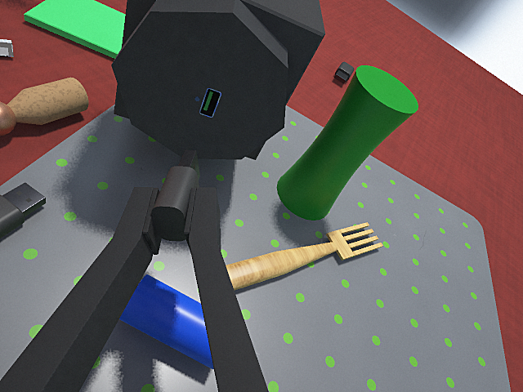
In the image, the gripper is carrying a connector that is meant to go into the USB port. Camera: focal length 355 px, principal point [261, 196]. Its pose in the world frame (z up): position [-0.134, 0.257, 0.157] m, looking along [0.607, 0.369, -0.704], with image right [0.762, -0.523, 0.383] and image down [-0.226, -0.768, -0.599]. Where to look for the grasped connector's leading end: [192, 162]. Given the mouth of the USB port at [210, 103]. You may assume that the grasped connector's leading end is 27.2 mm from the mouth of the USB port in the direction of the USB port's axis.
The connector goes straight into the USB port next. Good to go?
Not yet. Swing the connector's tail end 4.2° right and 6.1° away from the camera, pivoting on its tip. Twist it 22.7° clockwise, as seen from its tail end. Shift the connector 1.5 mm right and 9.0 mm toward the camera. Then slide it straight in.
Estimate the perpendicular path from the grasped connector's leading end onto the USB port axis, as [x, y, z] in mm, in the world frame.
[0.5, -0.4, 9.1]
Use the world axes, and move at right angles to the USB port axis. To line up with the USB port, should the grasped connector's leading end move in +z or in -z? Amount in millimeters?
9.1 mm +z
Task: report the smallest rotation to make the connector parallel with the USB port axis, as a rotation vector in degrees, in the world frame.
[5, -3, 5]
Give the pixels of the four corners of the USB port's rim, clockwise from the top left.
[208, 88], [220, 93], [211, 117], [199, 112]
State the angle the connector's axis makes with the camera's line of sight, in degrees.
39.3
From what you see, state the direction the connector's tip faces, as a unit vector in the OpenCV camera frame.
[0.07, -0.66, 0.74]
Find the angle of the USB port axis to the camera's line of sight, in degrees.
35.5
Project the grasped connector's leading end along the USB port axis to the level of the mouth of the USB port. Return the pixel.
[202, 119]
